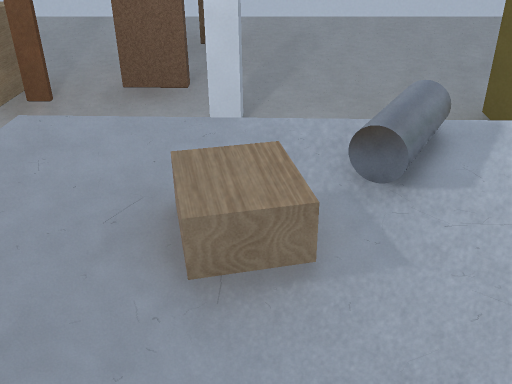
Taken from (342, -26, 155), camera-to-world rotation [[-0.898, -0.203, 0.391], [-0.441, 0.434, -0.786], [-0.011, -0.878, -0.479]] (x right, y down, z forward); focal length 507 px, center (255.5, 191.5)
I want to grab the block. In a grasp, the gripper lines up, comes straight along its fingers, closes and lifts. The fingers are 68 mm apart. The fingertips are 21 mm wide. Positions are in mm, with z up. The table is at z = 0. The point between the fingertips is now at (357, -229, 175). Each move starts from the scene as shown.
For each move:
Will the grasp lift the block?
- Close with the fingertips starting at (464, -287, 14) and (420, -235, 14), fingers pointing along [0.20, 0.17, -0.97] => No.
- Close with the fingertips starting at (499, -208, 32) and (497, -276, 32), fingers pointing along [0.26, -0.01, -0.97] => No.
